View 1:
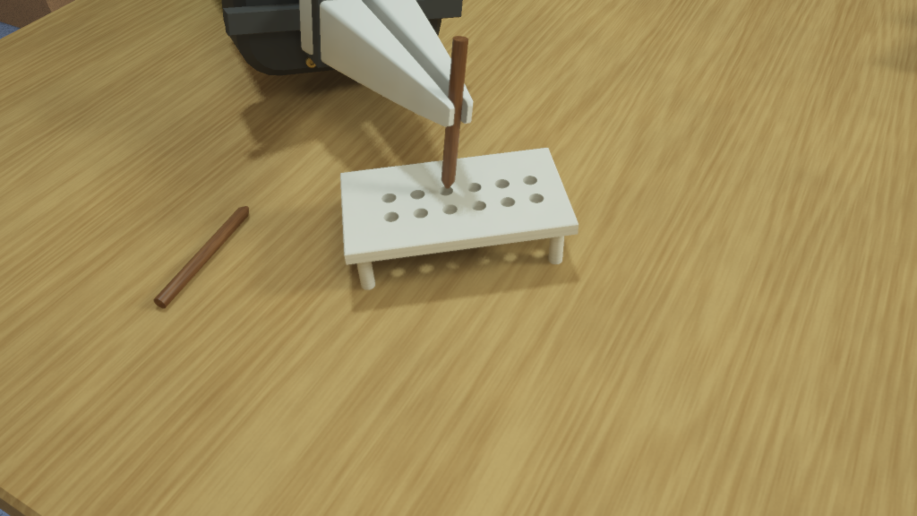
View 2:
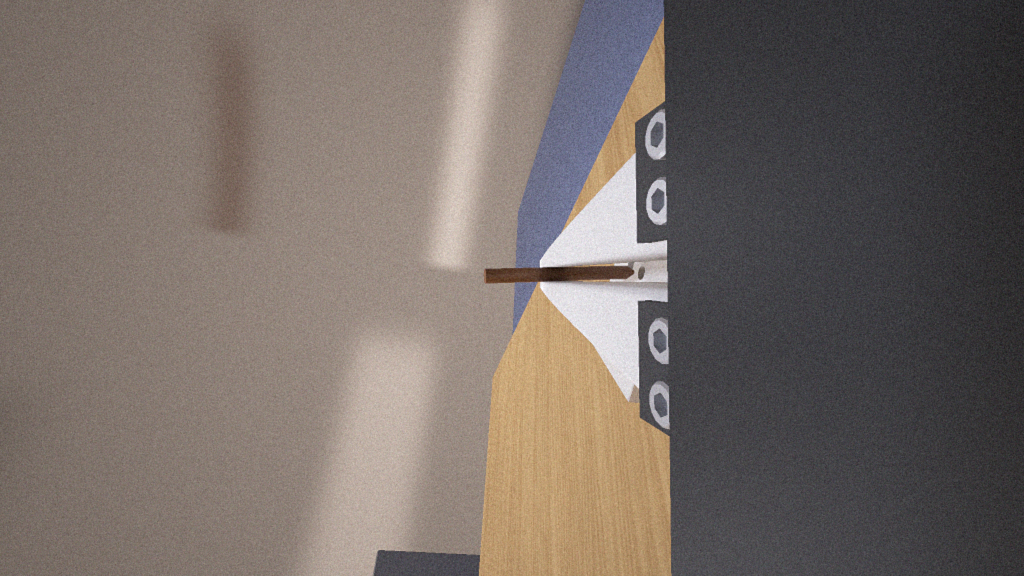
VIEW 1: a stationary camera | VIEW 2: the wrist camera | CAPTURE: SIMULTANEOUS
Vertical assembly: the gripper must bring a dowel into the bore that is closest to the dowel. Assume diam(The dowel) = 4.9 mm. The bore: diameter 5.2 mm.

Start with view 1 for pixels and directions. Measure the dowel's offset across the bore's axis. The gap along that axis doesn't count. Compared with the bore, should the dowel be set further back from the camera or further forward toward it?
Further back
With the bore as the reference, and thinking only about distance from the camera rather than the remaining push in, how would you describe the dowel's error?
Closer to the camera than the target
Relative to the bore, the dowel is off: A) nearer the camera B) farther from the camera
A
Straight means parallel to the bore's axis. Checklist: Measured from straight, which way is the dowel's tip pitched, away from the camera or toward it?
The tip is pitched 8° toward the camera.
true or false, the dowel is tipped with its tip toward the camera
true
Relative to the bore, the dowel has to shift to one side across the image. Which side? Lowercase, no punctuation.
left
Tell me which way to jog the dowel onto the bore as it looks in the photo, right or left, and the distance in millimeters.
Left, 1 millimeter
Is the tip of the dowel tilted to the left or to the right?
The tip is tilted to the left.
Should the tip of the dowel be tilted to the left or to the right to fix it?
The tip should be tilted to the right.
